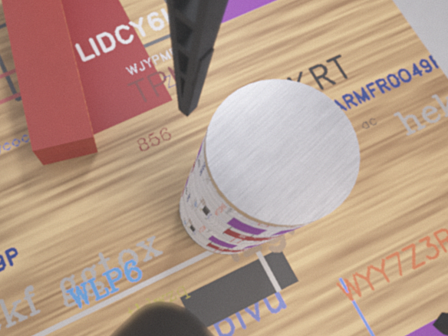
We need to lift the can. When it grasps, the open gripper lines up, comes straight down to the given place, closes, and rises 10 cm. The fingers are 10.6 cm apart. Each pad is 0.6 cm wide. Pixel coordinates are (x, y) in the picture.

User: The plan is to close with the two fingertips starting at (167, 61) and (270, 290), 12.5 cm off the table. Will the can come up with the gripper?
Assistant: No.
